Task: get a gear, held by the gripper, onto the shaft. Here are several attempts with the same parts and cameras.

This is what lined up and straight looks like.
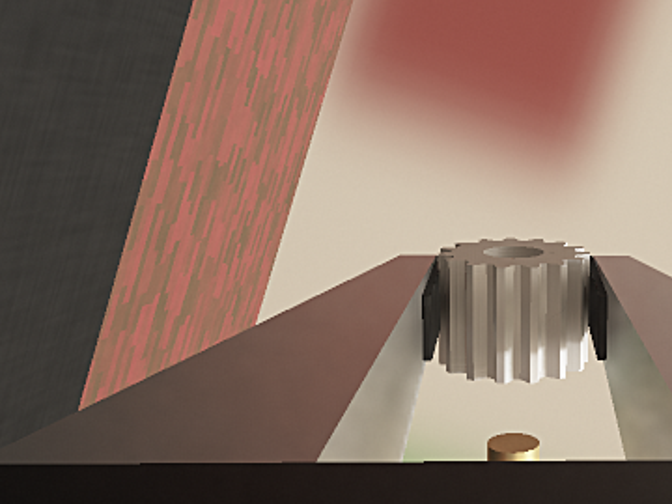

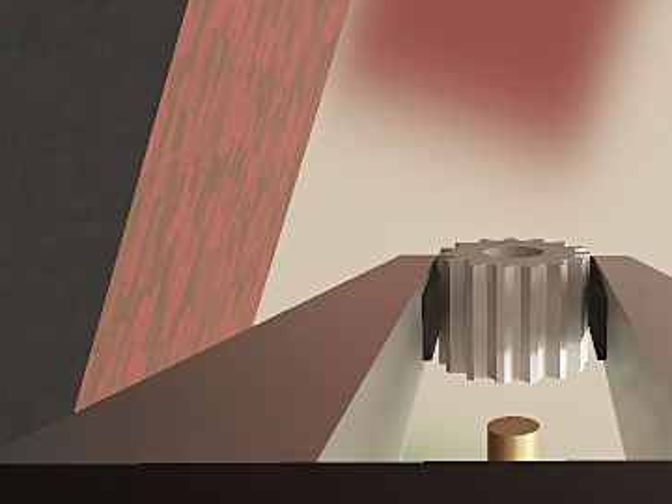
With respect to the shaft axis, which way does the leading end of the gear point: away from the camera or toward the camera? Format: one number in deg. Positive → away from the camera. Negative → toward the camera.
0
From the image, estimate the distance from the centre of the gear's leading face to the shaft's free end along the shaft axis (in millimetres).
13.4

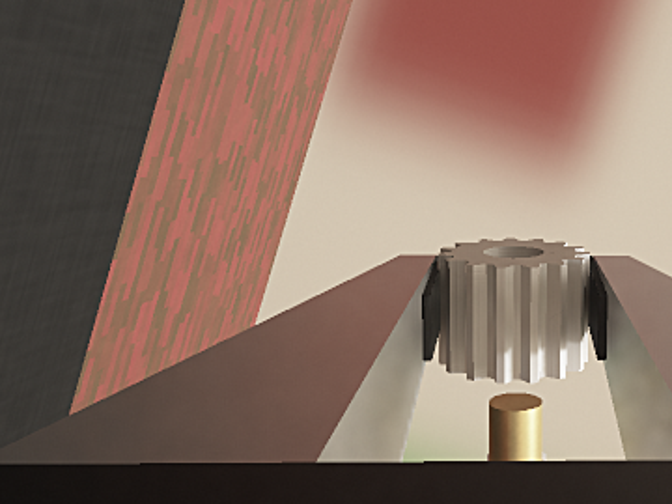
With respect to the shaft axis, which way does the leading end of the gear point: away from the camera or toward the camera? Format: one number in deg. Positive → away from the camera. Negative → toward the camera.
0
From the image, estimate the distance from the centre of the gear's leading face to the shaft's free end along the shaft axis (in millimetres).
7.6

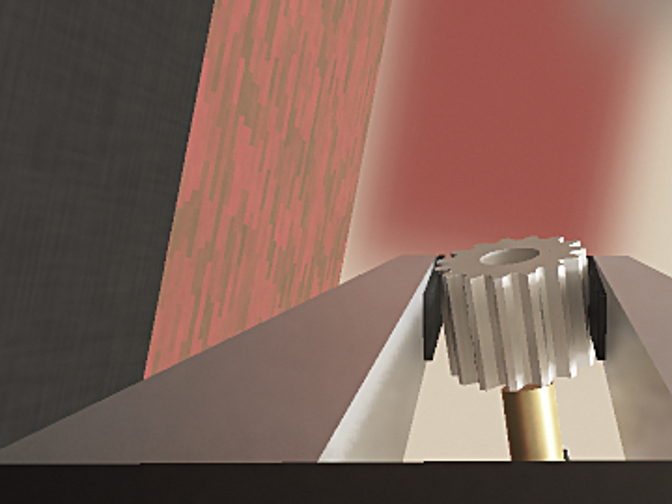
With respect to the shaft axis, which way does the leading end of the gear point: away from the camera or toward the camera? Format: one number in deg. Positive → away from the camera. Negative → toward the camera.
+12
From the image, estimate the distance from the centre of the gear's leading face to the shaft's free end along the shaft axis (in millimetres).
4.8

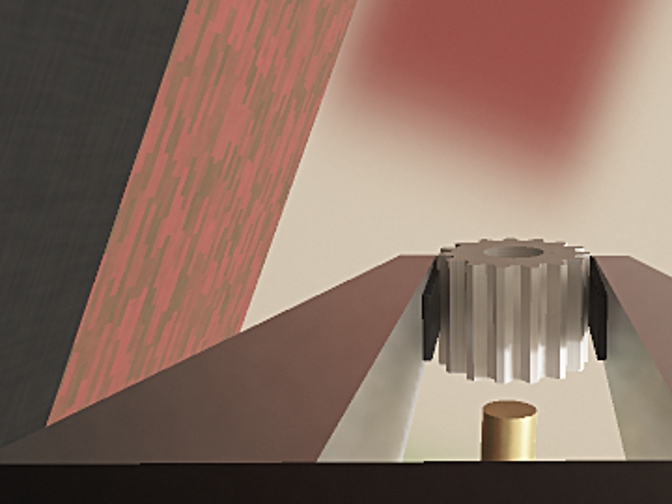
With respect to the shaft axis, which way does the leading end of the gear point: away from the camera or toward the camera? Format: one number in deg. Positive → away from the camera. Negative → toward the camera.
+1
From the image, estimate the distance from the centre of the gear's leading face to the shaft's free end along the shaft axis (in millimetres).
8.5

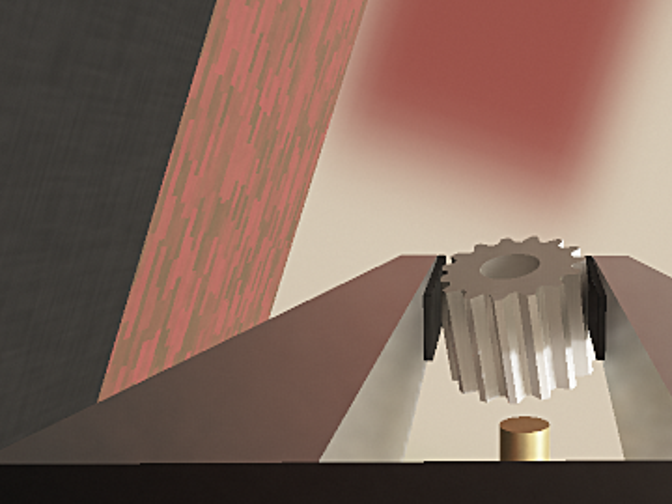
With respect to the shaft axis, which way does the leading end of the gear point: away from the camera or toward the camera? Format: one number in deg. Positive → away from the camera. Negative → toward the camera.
+14
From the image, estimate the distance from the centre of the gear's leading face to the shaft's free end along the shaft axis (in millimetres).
14.6
